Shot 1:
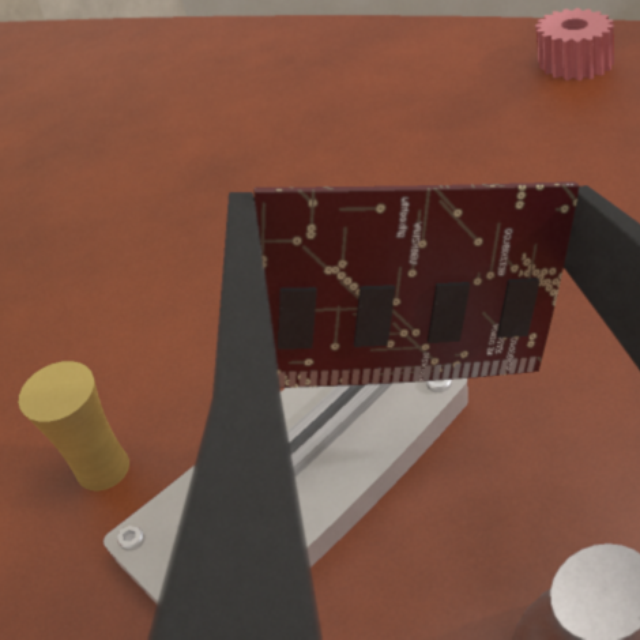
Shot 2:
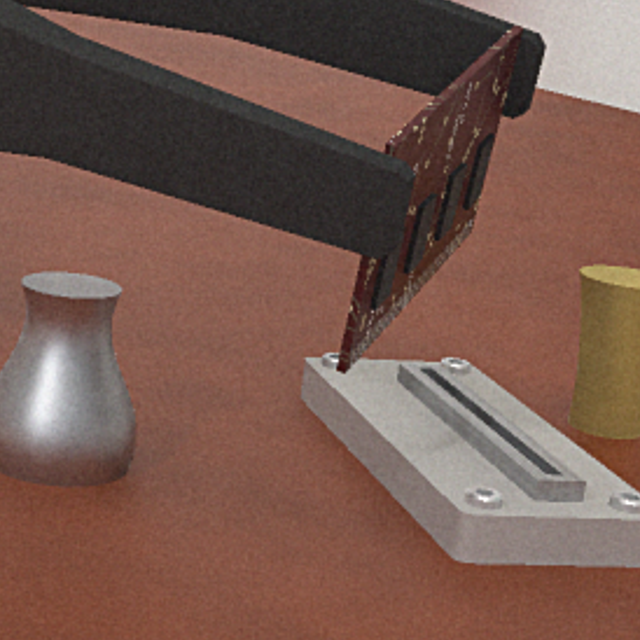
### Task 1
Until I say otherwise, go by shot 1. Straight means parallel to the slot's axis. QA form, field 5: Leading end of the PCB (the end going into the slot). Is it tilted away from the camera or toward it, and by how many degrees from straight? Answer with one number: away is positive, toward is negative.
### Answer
-10°

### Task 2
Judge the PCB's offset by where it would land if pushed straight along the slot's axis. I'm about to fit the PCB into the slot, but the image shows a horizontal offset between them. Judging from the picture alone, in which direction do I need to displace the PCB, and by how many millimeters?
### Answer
Left, 24 mm.

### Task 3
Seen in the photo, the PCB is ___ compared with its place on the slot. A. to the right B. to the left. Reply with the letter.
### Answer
A

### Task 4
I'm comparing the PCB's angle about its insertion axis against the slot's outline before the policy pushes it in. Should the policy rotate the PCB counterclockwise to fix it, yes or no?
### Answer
Yes.

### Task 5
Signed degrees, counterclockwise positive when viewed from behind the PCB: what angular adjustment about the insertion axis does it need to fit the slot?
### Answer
+39

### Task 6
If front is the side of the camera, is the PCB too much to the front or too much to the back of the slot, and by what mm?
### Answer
Too much to the front, 10 mm.

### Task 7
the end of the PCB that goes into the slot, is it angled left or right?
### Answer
left

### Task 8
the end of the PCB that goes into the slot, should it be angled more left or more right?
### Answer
right

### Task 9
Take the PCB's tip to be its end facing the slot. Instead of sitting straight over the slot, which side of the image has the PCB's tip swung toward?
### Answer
Left
